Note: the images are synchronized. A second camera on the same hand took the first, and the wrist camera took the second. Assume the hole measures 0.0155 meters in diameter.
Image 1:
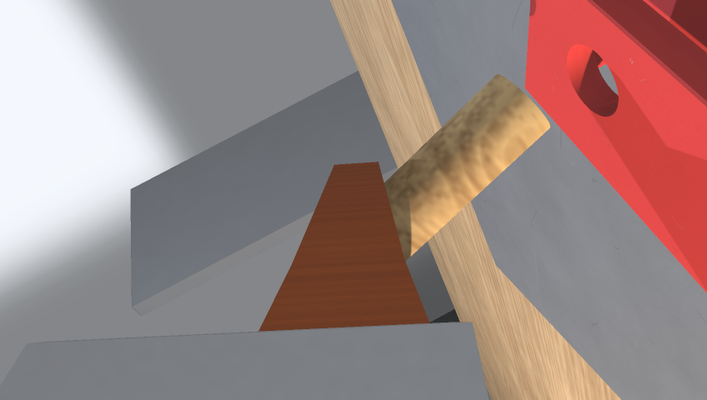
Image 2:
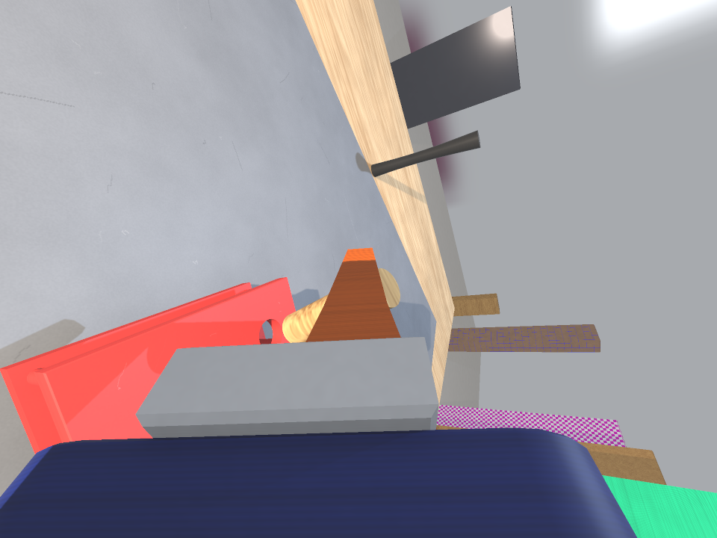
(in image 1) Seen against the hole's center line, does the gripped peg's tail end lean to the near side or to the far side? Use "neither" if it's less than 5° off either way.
Far side
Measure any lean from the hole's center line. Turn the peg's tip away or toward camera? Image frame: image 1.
away
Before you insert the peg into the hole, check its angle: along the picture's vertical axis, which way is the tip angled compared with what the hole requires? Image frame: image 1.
Up
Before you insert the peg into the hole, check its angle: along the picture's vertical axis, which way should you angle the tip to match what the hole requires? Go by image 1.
Down
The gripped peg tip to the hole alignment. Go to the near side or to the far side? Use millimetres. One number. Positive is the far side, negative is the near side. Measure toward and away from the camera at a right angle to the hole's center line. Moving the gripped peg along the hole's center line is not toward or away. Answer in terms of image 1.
-3
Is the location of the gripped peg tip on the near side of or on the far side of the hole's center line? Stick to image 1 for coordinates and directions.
Far side
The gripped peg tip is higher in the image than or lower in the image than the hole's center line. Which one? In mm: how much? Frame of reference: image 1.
3 mm higher
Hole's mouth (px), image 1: (591, 81)
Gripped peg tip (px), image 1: (522, 101)
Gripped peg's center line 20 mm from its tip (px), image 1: (449, 170)
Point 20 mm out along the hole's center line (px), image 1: (501, 128)
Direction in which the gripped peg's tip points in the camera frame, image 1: [0.71, -0.69, -0.17]
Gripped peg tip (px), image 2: (296, 328)
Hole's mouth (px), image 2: (271, 335)
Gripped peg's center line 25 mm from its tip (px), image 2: (329, 313)
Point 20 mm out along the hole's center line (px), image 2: (303, 334)
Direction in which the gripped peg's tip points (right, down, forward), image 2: [-0.70, 0.38, 0.61]
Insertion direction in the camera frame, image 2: [-0.88, 0.12, 0.47]
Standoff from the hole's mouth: 13 mm
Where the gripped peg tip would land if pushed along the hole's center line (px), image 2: (276, 329)
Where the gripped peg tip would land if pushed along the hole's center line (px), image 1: (578, 72)
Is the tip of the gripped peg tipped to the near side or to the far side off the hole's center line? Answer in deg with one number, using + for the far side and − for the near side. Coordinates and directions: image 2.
15
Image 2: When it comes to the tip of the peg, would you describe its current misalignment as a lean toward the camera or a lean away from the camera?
Away
